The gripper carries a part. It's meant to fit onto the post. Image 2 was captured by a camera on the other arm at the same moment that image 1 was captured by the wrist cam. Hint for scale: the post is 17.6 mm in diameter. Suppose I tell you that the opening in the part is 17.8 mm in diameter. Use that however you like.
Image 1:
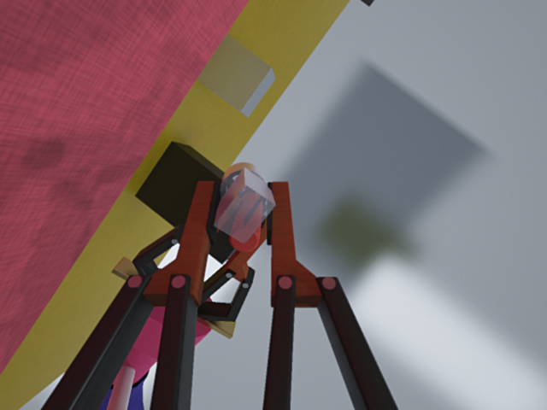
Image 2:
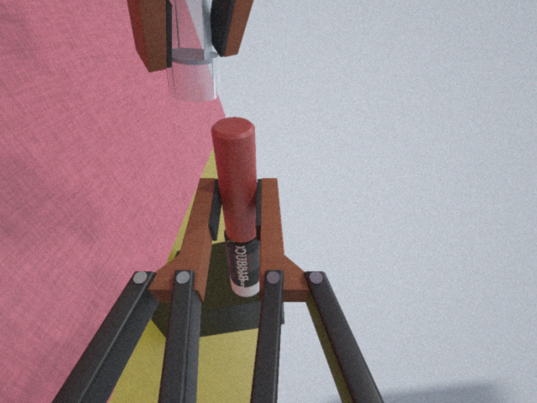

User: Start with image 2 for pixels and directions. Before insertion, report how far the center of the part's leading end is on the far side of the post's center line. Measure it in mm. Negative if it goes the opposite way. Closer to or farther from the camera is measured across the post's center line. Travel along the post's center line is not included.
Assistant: 31.9
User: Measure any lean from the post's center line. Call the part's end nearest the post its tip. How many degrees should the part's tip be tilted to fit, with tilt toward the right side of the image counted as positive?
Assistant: 5°
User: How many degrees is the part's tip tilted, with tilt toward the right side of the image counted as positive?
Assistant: -5°
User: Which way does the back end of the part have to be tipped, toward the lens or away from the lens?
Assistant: Toward the lens
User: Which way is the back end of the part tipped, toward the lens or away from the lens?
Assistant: Away from the lens
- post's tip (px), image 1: [244, 240]
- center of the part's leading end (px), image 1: [243, 183]
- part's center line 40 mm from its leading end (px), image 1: [244, 210]
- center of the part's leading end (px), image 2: [194, 93]
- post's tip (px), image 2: [232, 125]
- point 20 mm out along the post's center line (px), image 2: [228, 72]
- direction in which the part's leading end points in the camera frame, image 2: [-0.08, 0.79, 0.61]
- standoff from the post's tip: 1.3 mm
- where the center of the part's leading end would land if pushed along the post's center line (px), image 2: [195, 96]
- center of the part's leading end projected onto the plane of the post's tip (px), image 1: [244, 182]
